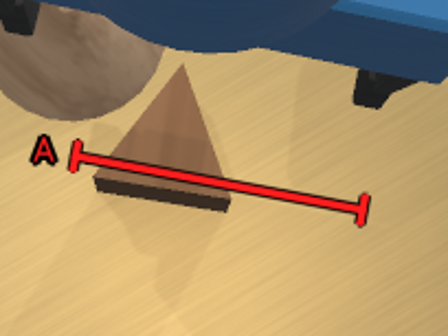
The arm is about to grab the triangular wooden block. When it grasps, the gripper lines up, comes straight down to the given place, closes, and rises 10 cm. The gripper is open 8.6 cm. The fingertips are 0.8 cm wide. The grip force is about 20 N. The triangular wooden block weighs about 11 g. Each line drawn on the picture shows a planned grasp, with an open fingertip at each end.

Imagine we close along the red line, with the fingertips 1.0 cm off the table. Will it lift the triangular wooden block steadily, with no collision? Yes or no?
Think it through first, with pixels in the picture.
Open fingertips: [75, 156] and [362, 209]
Way in: clear.
The fingers overlap it by 1.5 cm from their tips.
Width at the pads: 3.5 cm
Once gripped, the pads press on it about 5° from head-on.
Weight: about 11 g
Center of mass: [168, 154], 0.5 cm horizontally from the middle of where it's gripped
The pads can hold that.
Answer: Yes
